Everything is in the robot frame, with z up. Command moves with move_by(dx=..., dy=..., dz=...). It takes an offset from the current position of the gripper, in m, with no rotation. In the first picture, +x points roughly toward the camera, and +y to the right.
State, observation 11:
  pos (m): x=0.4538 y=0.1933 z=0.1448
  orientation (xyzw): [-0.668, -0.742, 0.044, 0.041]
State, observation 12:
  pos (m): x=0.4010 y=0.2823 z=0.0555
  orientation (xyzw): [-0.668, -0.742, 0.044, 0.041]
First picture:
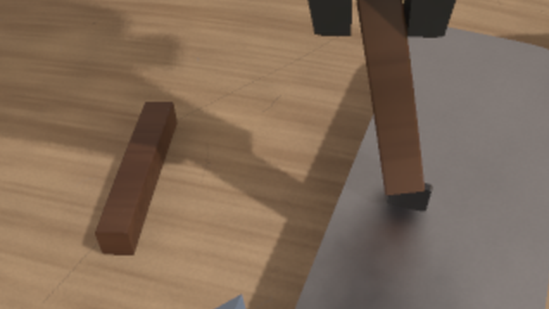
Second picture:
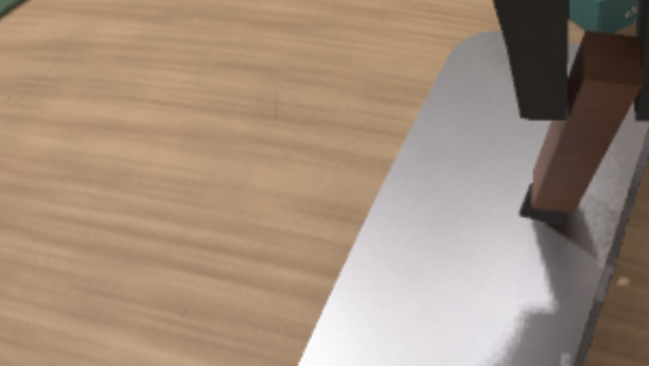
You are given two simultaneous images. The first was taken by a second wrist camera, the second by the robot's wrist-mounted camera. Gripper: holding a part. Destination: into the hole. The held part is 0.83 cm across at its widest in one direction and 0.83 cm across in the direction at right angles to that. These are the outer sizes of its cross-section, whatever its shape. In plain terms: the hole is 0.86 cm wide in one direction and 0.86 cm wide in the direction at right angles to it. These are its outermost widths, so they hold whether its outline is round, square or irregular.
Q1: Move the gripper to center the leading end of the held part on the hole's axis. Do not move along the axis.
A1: move_by(dx=-0.0006, dy=0.0015, dz=0.0000)
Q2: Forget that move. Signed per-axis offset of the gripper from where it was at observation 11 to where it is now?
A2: x=-0.0528 y=0.0890 z=-0.0893
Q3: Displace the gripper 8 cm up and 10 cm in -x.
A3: move_by(dx=-0.1000, dy=0.0000, dz=0.0800)
